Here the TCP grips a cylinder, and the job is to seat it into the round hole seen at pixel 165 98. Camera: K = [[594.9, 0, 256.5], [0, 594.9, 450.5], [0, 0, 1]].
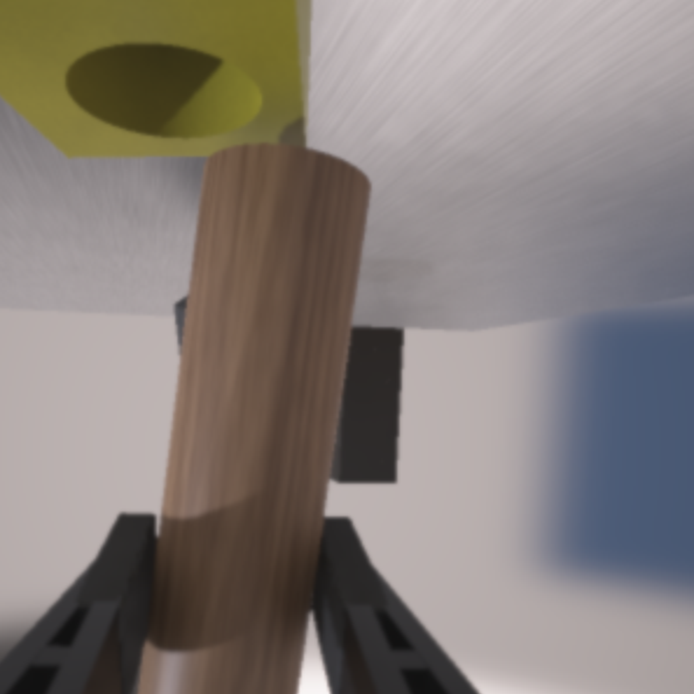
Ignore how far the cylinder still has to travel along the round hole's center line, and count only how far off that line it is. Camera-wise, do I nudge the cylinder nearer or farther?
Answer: nearer
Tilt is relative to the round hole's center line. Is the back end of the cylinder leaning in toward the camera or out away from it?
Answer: toward
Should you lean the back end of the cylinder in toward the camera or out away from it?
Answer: away
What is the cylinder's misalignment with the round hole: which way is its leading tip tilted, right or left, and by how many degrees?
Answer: Right, 6 degrees
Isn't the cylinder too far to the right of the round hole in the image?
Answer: Yes
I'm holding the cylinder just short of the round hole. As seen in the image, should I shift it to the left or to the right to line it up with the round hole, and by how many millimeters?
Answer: To the left, 20.4 mm
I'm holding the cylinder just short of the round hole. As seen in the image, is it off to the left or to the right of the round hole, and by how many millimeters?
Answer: To the right, 20.4 mm
